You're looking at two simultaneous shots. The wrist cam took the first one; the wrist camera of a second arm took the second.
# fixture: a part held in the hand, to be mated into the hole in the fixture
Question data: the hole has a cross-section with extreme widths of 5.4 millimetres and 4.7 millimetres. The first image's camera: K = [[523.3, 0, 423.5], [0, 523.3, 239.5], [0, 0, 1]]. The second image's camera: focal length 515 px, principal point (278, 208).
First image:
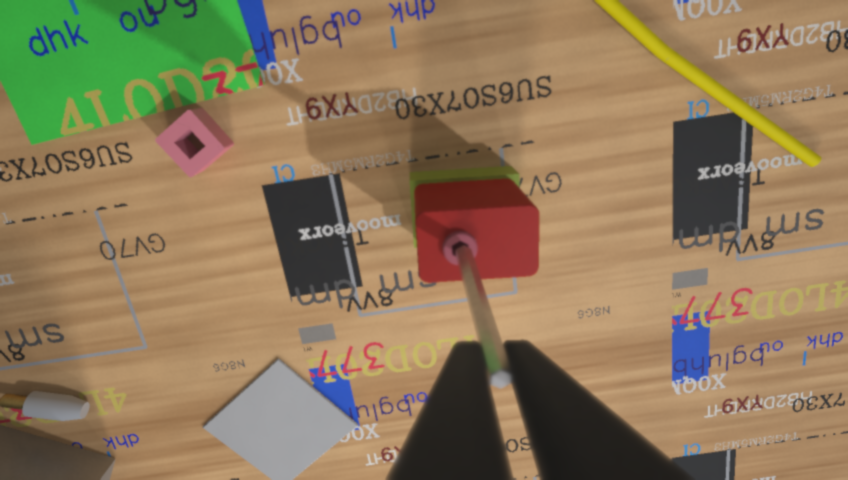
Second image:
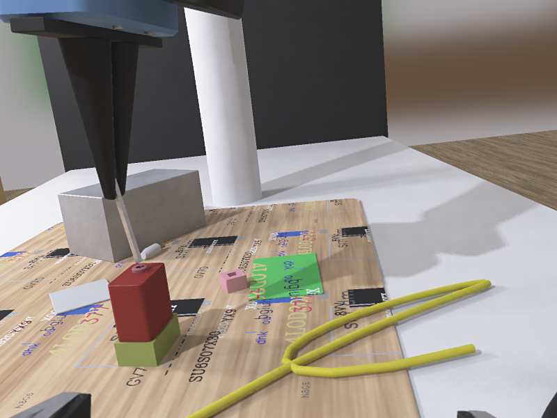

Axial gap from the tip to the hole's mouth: 3.2 mm
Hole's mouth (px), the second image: (139, 266)
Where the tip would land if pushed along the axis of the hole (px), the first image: (462, 248)
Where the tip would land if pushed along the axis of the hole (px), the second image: (139, 267)
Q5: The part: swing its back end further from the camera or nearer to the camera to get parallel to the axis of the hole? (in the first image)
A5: Nearer
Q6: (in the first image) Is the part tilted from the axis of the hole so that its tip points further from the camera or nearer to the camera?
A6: Nearer
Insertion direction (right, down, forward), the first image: [-0.03, -0.32, 0.95]
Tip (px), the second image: (139, 261)
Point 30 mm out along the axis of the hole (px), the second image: (131, 218)
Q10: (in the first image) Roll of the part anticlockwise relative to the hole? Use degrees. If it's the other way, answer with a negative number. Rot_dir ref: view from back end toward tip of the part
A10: -2
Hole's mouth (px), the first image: (460, 249)
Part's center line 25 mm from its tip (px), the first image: (478, 301)
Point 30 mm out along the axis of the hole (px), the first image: (472, 294)
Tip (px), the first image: (463, 252)
